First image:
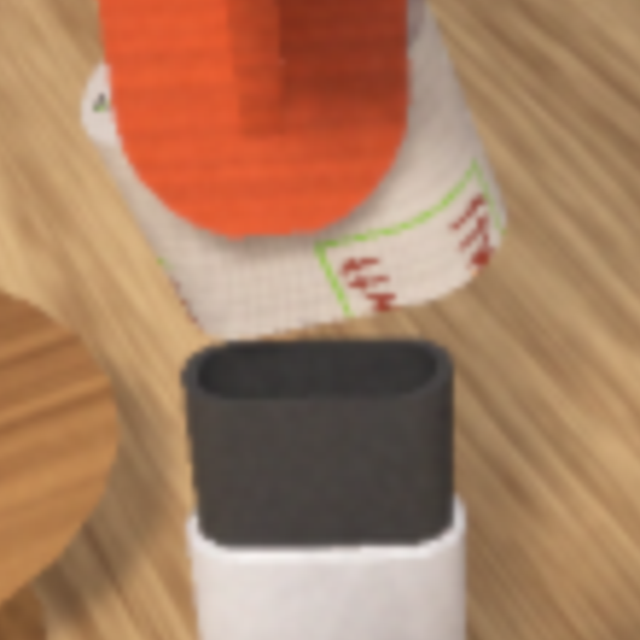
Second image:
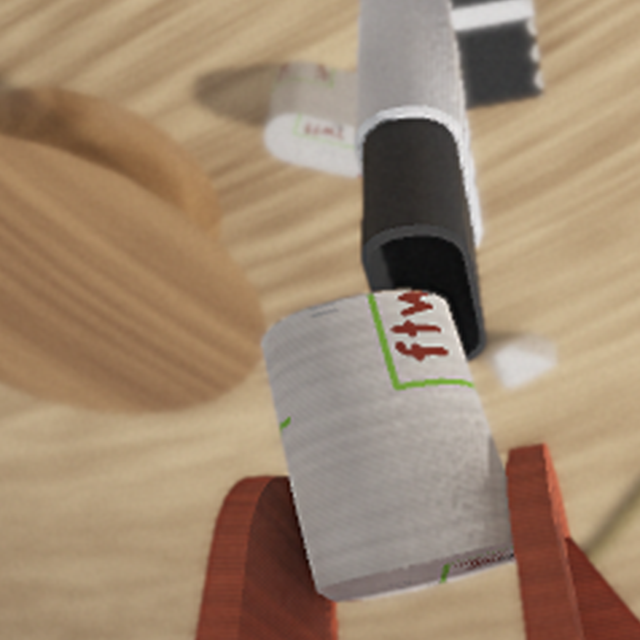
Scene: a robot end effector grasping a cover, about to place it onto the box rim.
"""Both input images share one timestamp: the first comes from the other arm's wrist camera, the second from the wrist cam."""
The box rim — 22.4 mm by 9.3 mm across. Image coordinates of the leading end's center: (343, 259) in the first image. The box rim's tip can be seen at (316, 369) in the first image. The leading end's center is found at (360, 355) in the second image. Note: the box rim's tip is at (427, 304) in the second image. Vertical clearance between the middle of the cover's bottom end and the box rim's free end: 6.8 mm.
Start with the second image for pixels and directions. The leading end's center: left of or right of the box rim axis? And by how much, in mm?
left, 5.8 mm
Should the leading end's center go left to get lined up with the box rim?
no
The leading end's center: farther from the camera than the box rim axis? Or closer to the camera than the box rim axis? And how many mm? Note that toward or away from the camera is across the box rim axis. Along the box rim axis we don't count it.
closer, 1.5 mm
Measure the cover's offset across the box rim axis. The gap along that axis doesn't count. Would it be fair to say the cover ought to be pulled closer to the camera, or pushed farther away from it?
pushed
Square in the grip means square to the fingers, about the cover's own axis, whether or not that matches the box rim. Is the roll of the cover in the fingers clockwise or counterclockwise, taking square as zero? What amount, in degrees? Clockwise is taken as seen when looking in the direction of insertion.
clockwise, 12°
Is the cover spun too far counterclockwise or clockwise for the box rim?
Clockwise
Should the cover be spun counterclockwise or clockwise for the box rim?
Counterclockwise
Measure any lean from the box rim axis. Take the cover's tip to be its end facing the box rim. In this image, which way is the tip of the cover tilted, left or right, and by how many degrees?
Left, 13 degrees
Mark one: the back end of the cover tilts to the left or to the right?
right
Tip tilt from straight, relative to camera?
16° toward the camera.
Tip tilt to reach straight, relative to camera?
16° away from the camera.
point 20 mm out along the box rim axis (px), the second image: (439, 492)
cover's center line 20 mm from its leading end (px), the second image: (423, 571)
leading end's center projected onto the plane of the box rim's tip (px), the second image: (361, 296)
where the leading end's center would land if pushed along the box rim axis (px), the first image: (347, 331)
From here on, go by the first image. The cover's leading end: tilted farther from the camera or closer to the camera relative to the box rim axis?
farther
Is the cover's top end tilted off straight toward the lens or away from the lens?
Toward the lens, 10 degrees.
